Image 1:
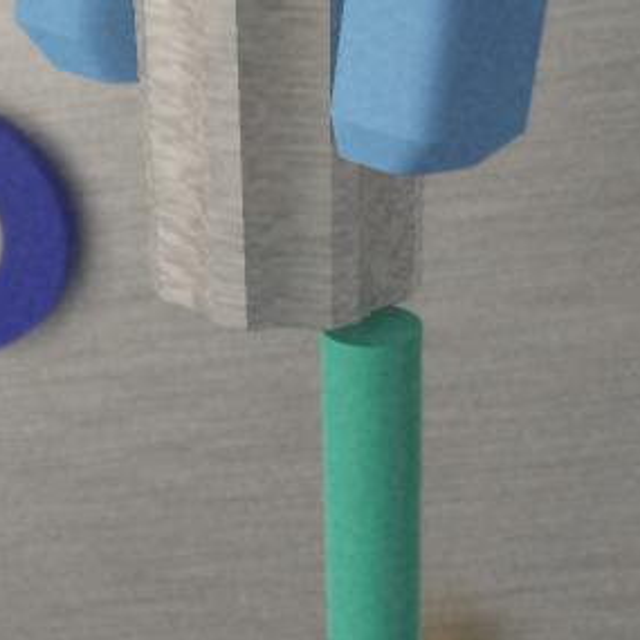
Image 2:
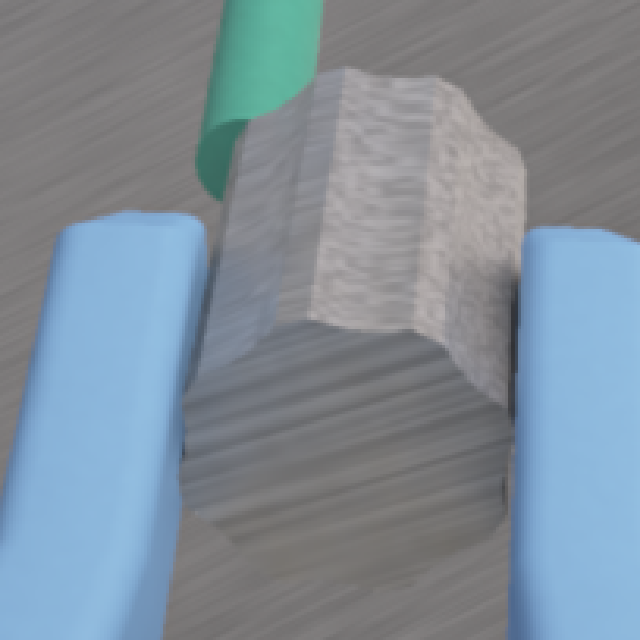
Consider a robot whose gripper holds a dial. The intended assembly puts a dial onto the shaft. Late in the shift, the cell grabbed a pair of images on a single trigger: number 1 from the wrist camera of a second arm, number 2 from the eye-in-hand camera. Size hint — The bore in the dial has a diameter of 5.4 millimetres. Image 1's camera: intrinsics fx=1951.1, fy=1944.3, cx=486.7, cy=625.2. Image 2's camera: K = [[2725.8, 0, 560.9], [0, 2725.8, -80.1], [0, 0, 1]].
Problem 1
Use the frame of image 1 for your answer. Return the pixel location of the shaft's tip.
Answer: (371, 325)
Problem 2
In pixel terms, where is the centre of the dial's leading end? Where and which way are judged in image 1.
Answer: (287, 274)
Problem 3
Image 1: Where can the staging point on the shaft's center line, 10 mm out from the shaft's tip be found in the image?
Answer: (370, 133)
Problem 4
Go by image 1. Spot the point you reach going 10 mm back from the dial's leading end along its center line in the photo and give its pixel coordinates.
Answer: (283, 86)
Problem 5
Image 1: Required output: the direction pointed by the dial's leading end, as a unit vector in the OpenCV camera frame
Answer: [-0.04, 0.81, 0.58]
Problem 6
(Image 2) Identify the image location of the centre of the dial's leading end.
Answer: (377, 191)
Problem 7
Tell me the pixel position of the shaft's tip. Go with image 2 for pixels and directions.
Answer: (249, 164)
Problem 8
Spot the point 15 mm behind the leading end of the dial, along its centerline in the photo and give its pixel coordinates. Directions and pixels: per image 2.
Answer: (353, 388)
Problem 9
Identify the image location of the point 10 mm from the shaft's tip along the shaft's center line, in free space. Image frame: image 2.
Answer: (229, 290)
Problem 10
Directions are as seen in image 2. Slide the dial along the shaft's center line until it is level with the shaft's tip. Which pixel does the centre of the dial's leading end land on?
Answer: (378, 182)
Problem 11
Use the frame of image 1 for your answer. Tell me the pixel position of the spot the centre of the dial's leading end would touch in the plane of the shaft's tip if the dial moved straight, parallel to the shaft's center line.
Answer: (287, 288)
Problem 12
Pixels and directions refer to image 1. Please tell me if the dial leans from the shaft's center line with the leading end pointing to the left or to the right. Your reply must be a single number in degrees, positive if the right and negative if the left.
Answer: -1
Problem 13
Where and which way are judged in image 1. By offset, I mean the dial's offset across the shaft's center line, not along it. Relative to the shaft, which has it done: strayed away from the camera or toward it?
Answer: away
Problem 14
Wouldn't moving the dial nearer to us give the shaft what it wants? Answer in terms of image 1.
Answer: Yes
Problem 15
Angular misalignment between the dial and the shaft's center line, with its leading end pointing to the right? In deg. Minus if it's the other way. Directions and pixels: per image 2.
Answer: 1
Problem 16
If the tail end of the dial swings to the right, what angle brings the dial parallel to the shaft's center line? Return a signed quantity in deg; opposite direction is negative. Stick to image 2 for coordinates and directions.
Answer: 1
